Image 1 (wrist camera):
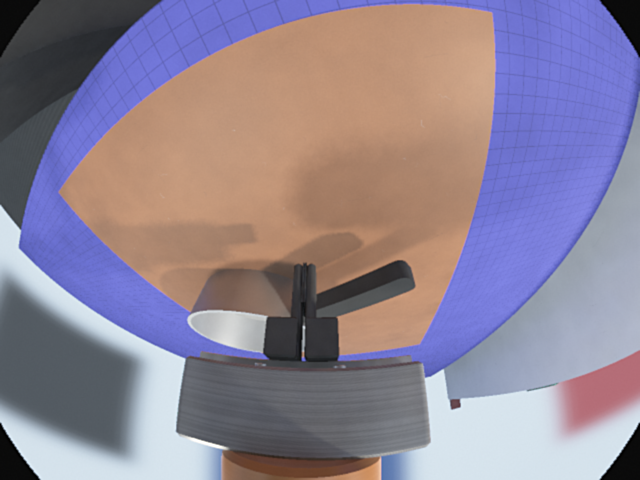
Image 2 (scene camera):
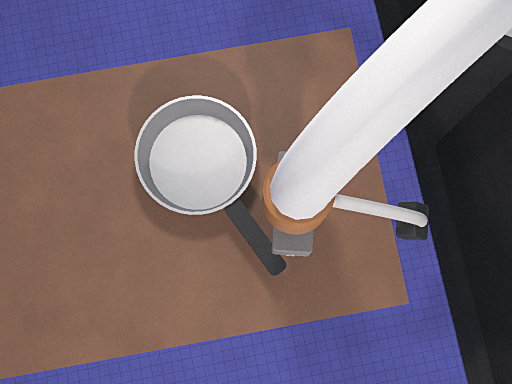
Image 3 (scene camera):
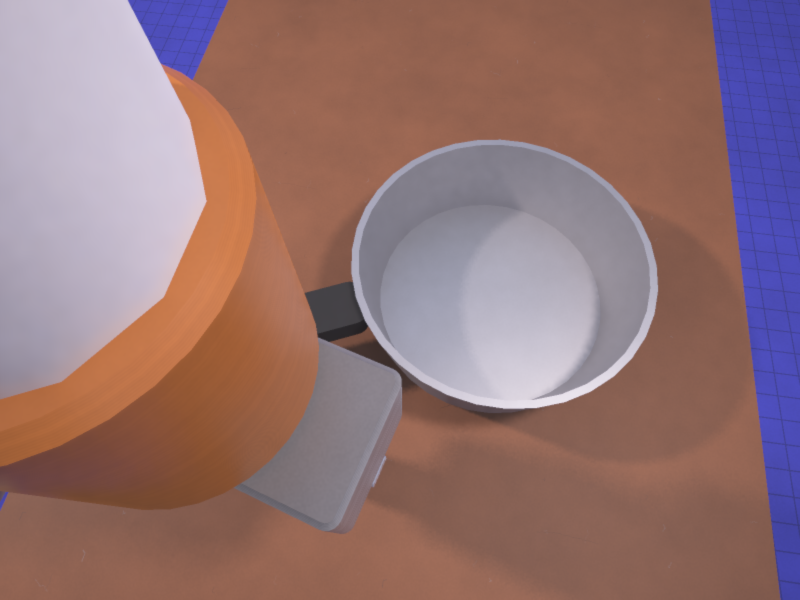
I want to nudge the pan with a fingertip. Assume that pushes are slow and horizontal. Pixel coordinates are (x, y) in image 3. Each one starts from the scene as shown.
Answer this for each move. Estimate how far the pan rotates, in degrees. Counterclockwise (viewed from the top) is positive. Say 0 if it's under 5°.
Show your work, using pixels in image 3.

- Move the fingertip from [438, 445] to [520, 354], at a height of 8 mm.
Center of mass: [481, 289]
Looking along the push, its line passes 37 mm right of the center of mass.
Pushing on the right turns it counterclockwise.
Answer: 15

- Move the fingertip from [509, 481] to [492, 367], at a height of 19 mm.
Center of mass: [481, 289]
The line of the push goes through the center of mass.
That leaves almost no lever to turn it.
Answer: 0

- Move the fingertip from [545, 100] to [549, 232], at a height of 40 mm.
Center of mass: [481, 289]
Looking along the push, its line passes 31 mm left of the center of mass.
Pushing on the left turns it clockwise.
Answer: -16
